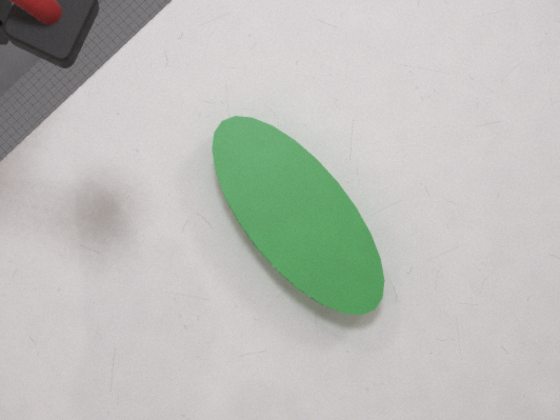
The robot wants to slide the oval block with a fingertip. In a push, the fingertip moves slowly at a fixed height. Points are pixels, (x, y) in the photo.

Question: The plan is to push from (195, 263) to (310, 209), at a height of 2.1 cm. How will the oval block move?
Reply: It slides along with almost no turn.

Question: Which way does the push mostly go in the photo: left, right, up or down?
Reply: right
